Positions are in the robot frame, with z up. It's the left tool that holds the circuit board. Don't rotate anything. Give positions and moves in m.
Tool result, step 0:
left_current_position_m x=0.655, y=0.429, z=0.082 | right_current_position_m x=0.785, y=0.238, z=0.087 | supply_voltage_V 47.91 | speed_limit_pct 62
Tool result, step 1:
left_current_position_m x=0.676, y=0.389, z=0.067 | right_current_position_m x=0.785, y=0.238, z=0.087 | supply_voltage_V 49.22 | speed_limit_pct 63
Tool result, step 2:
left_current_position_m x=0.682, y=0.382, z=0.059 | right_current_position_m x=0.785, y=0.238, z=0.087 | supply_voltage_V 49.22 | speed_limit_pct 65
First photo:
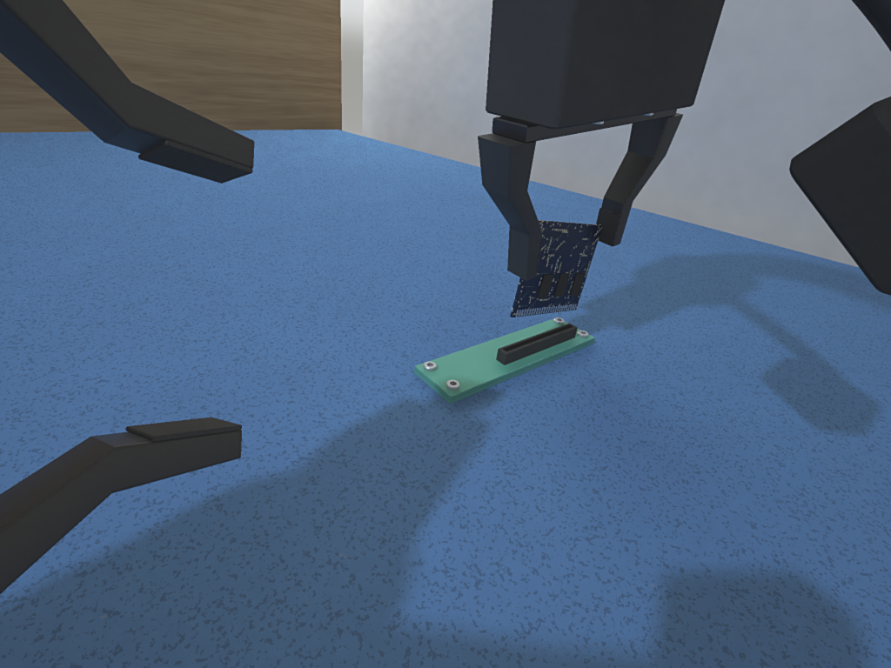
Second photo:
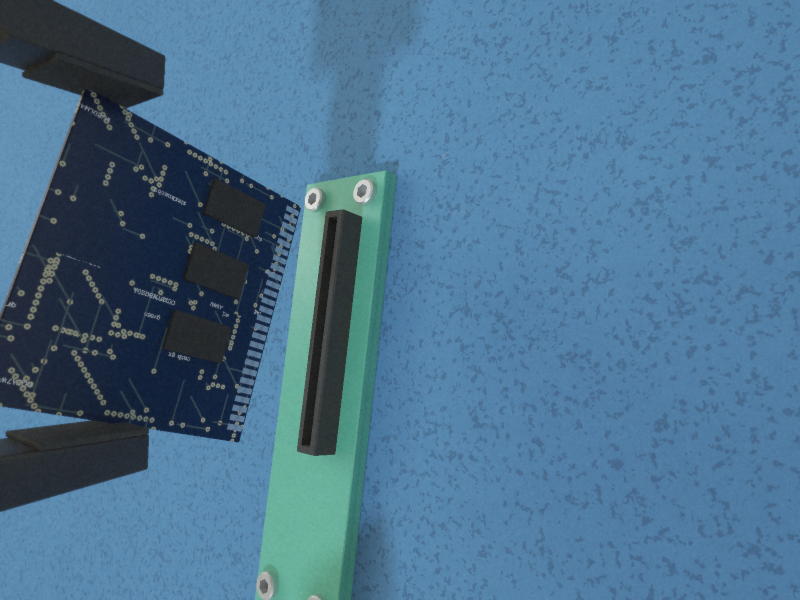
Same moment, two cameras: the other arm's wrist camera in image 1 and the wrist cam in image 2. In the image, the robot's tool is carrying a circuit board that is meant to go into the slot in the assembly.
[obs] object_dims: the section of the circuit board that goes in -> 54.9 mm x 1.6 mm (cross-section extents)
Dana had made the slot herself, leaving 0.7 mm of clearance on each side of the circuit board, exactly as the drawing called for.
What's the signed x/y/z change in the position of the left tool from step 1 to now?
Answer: x=0.006, y=-0.007, z=-0.008

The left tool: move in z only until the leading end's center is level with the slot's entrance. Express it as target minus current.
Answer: x=0.000, y=0.000, z=-0.015

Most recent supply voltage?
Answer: 49.22 V
